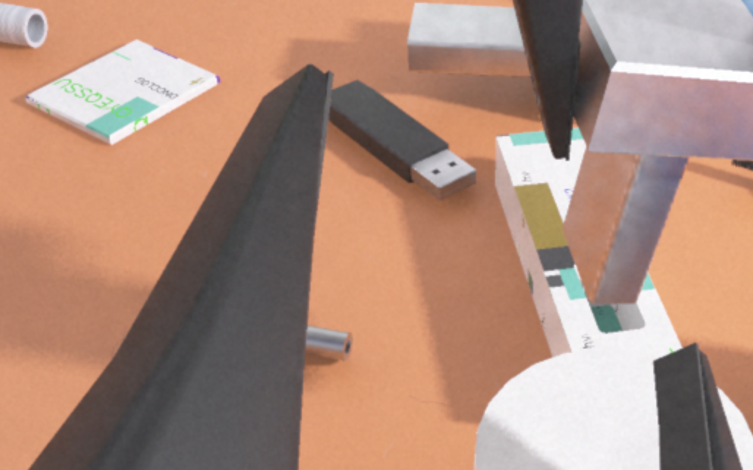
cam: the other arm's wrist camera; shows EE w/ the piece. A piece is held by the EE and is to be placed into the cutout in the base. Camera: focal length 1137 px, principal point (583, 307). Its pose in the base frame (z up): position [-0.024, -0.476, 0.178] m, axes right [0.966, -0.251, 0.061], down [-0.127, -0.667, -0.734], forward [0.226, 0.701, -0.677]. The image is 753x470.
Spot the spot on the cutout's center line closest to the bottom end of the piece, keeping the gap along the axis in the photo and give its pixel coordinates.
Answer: (617, 215)
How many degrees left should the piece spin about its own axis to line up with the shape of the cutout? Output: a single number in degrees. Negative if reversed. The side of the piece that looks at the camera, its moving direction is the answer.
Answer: 0
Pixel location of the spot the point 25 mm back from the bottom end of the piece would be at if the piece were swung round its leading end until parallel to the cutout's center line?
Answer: (609, 155)
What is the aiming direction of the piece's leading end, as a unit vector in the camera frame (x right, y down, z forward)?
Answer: [-0.24, 0.73, 0.64]
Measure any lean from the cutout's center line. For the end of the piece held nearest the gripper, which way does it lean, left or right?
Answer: right
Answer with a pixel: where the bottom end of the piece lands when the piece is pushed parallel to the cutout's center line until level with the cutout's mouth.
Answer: (591, 342)
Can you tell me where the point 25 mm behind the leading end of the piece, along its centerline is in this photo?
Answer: (633, 157)
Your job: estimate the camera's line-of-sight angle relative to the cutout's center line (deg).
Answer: 48
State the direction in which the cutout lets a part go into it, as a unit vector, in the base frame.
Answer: [0.00, 0.00, -1.00]
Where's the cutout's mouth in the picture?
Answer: (609, 294)
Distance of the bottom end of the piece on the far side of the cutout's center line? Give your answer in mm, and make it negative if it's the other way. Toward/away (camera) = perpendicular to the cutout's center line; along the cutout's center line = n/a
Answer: -15.2
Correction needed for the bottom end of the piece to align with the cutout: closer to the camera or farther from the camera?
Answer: farther
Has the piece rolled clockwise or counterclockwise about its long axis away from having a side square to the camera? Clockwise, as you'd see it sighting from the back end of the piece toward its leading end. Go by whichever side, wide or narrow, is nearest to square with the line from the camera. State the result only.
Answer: counterclockwise
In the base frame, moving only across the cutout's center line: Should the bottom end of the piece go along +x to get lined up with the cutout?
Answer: yes
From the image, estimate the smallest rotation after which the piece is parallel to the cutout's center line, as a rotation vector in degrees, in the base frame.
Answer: [-1, -10, 0]
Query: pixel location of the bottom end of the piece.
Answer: (599, 263)
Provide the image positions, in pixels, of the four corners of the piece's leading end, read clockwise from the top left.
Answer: (560, 224), (607, 226), (639, 303), (589, 303)
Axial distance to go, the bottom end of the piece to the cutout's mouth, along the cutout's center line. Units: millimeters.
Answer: 21.4 mm
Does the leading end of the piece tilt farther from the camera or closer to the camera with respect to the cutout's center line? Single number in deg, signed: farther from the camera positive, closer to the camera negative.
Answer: -2
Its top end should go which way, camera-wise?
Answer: Toward the camera.
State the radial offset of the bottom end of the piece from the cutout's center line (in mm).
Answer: 15.5
